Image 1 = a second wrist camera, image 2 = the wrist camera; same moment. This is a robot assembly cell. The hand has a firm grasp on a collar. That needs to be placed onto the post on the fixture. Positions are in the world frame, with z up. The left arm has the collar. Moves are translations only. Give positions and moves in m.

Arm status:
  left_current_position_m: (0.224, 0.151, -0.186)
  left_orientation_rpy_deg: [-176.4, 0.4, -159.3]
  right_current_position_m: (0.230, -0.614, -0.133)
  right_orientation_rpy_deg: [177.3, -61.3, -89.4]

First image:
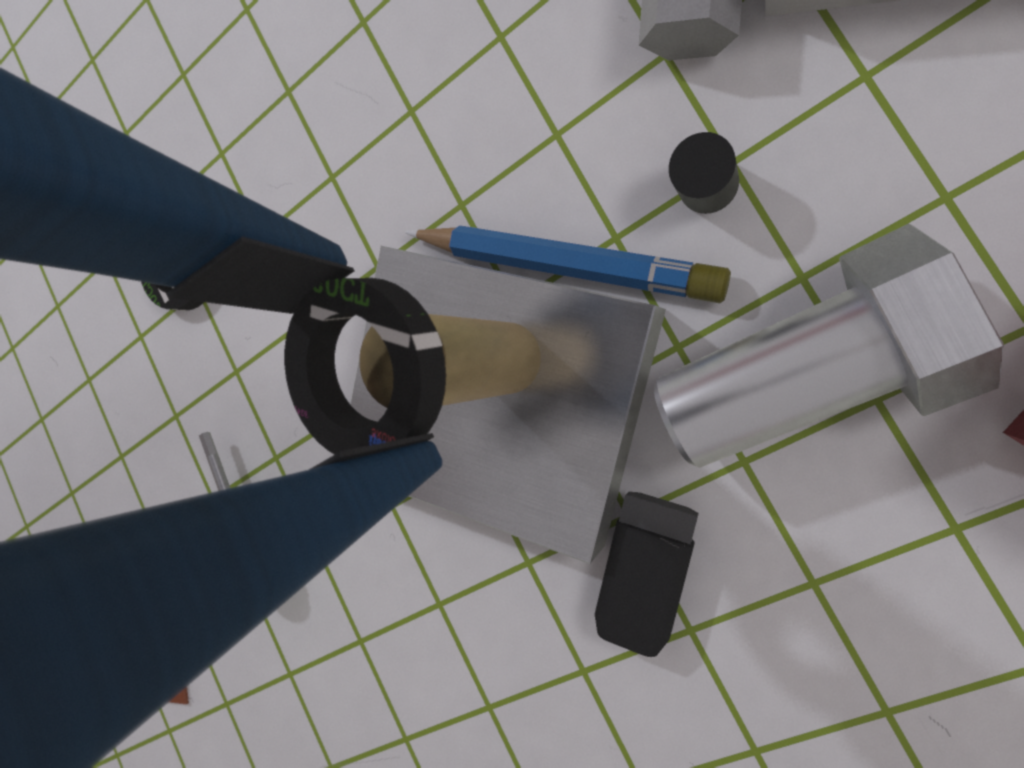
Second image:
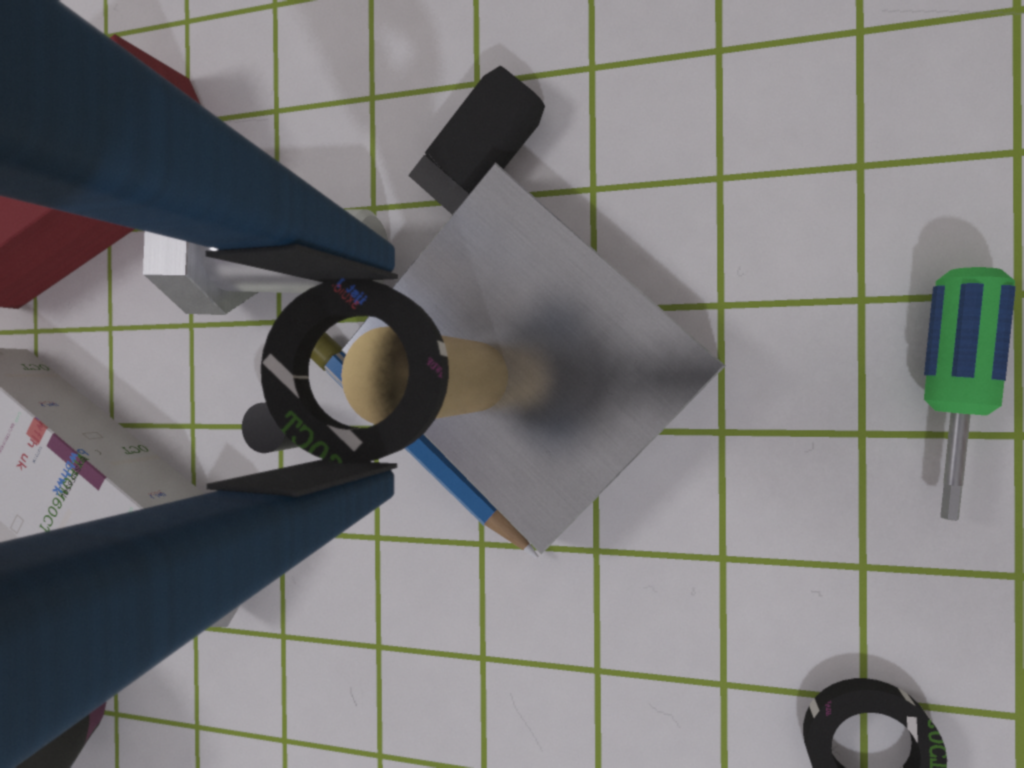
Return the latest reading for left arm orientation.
[-176.4, 0.4, -159.3]
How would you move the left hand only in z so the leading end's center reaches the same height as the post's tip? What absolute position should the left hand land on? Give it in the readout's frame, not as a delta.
(0.224, 0.151, -0.197)
